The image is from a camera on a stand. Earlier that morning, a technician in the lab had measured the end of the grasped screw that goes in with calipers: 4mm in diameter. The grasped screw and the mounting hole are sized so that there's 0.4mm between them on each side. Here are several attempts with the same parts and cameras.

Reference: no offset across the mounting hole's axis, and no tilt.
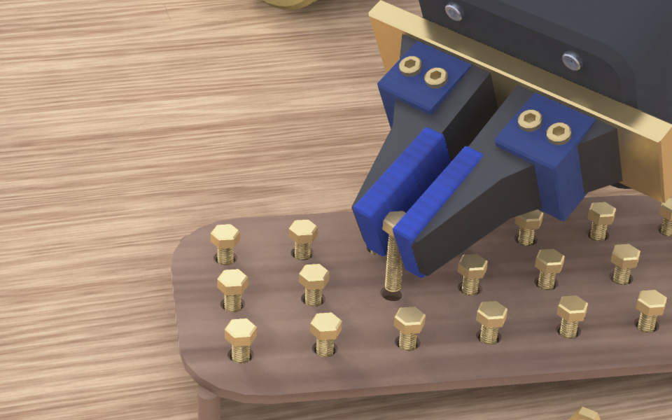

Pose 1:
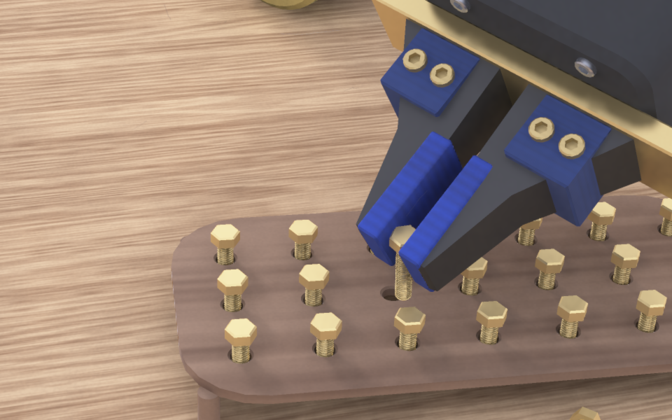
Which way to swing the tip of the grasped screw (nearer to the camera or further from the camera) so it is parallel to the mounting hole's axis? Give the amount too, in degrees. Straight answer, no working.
11 deg nearer
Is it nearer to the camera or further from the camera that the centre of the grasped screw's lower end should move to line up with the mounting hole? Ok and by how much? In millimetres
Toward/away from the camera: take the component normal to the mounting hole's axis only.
8.3 mm further
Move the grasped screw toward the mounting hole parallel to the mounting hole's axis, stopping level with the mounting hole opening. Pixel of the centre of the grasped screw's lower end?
(401,316)
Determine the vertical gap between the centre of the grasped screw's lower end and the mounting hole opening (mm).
6.4

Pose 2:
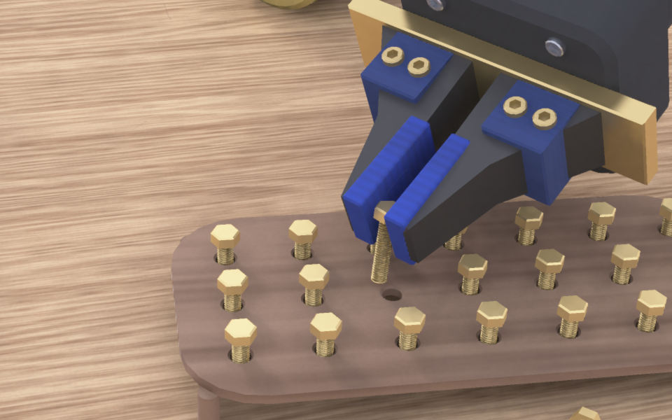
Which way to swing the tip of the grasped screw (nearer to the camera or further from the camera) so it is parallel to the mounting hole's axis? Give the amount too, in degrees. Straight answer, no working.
6 deg further
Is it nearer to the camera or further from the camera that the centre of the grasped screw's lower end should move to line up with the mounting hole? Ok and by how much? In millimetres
2.4 mm nearer
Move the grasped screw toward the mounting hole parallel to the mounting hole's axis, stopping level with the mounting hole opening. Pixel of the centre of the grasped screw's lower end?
(378,285)
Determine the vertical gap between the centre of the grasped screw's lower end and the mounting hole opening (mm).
1.9

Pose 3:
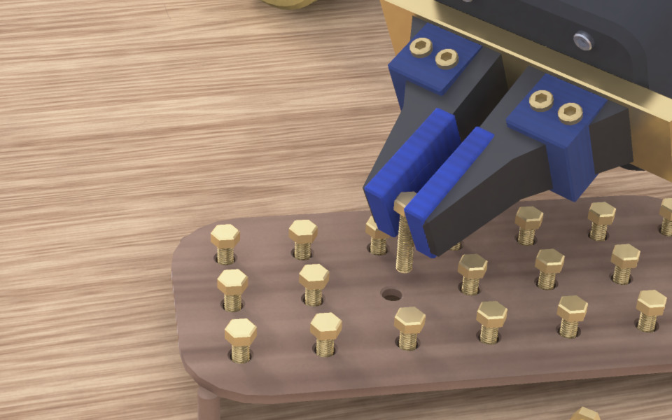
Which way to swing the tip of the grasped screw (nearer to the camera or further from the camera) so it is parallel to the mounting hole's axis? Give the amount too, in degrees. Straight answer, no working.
0 deg
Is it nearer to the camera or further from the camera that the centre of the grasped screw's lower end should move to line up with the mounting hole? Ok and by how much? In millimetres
2.7 mm nearer
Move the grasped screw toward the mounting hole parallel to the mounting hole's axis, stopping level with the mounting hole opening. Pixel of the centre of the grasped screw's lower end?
(402,287)
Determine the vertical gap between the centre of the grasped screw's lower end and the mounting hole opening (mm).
5.7

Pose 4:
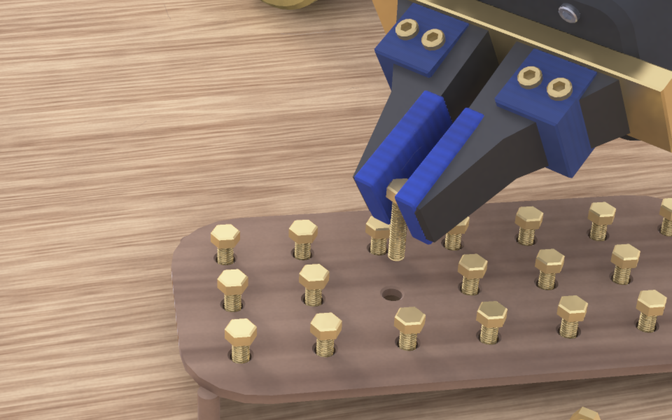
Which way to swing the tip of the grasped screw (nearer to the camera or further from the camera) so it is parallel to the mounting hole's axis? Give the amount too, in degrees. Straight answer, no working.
1 deg nearer
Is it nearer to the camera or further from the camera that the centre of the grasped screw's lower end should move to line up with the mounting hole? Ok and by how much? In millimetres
0.3 mm nearer
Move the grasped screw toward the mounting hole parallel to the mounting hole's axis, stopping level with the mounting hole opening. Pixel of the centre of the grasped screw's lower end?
(393,292)
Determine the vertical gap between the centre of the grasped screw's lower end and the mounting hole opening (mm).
10.9

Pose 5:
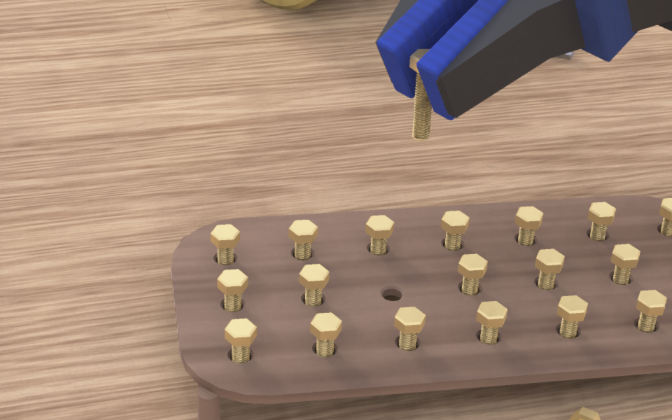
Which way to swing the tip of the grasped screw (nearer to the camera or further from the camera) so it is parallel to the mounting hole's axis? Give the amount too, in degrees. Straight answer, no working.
1 deg further
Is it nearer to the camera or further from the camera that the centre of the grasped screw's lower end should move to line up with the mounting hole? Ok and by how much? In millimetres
1.1 mm nearer
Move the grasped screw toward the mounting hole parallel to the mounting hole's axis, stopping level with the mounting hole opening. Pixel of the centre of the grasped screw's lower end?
(406,291)
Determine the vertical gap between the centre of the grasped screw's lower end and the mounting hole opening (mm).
43.9

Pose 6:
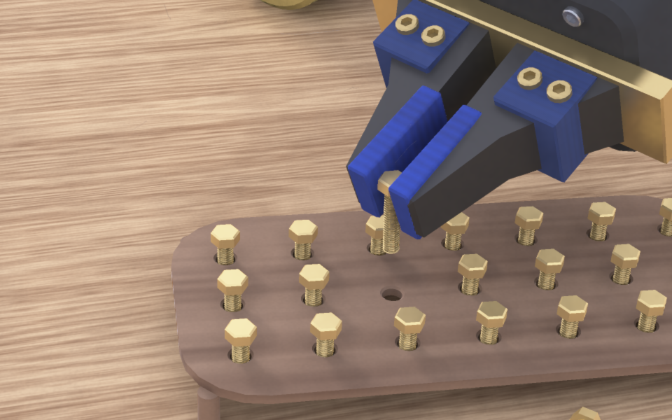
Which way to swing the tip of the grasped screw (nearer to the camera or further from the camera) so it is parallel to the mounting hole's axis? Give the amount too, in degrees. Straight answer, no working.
1 deg nearer
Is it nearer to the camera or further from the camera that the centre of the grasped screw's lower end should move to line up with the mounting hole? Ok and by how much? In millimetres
0.6 mm further
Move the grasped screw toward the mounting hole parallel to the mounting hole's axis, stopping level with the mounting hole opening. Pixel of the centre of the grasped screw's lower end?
(387,294)
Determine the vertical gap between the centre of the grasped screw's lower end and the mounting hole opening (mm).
13.5

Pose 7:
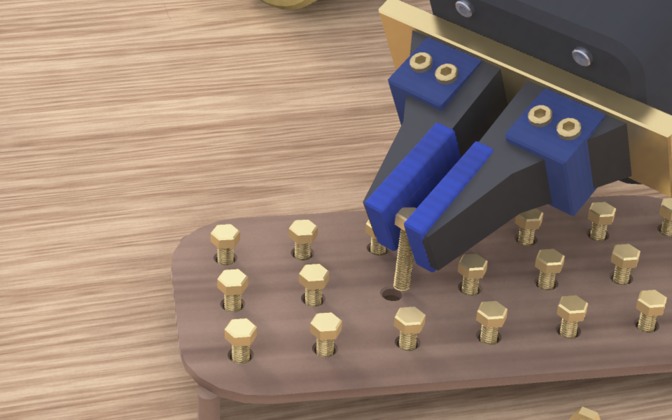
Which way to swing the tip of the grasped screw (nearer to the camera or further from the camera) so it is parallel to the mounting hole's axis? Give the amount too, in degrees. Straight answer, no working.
6 deg further
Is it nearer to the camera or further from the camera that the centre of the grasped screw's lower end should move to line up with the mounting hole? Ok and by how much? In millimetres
1.0 mm nearer
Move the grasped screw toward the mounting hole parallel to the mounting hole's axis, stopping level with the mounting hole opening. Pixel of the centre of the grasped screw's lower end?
(400,291)
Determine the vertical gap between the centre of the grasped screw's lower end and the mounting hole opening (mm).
1.4
